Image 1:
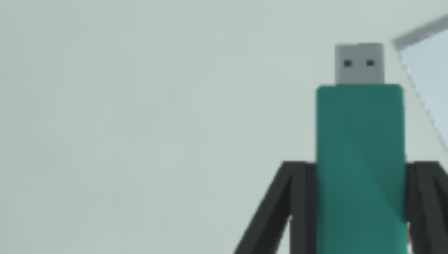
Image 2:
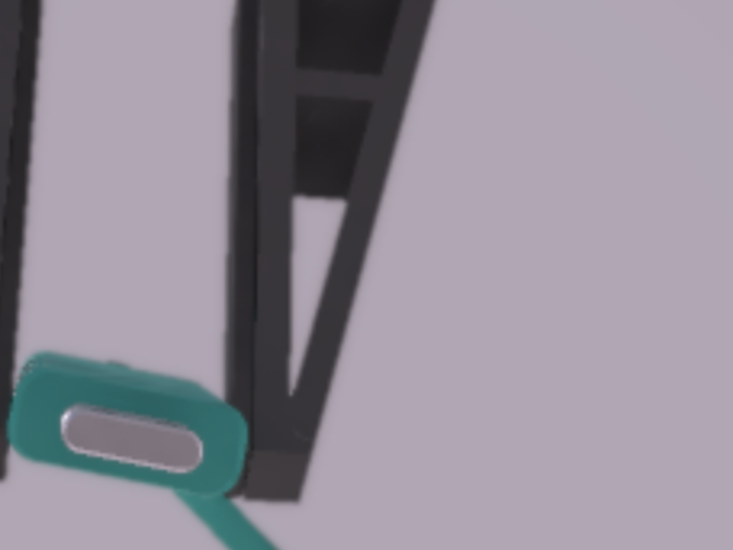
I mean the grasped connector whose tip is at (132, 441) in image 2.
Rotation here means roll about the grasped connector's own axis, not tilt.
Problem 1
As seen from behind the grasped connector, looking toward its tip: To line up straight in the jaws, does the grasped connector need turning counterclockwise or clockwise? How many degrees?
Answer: clockwise, 7°
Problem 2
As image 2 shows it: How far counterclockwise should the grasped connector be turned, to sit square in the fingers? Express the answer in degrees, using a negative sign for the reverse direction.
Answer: 7
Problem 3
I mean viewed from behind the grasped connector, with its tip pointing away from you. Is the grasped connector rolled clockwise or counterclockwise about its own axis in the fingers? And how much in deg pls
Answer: counterclockwise, 7°
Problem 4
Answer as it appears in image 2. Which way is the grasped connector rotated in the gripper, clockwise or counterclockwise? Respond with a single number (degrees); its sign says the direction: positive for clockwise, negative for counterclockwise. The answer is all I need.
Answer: 7
